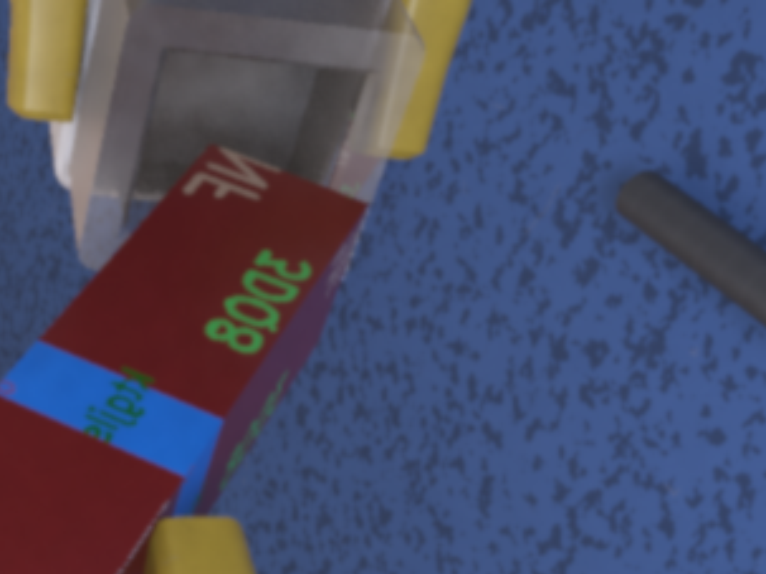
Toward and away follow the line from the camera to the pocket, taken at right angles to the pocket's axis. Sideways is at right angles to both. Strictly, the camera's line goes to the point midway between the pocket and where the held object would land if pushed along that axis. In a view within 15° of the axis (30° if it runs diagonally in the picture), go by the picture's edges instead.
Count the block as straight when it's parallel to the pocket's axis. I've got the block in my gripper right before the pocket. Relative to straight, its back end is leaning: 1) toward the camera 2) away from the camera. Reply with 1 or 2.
1
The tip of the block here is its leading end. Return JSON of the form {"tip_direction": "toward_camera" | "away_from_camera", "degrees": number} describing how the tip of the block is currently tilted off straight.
{"tip_direction": "away_from_camera", "degrees": 13}
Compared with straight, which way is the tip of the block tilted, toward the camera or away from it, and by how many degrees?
Away from the camera, 13°
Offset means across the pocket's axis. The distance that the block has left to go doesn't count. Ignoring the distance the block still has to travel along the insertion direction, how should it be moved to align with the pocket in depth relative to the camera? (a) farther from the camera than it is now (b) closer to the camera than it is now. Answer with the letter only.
b
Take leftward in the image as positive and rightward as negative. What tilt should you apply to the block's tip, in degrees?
26°
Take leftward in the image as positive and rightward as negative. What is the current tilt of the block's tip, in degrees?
-26°
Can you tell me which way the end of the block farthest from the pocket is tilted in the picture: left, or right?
Left
